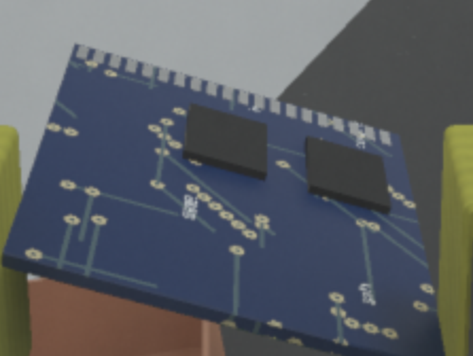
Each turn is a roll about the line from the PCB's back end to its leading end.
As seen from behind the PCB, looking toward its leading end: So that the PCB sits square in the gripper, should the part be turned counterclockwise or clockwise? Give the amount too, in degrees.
Counterclockwise, 17.6°
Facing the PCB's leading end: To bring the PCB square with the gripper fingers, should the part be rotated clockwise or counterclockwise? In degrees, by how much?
Clockwise, 17.6°
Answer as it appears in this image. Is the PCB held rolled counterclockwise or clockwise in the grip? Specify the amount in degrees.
Clockwise, 17.6°
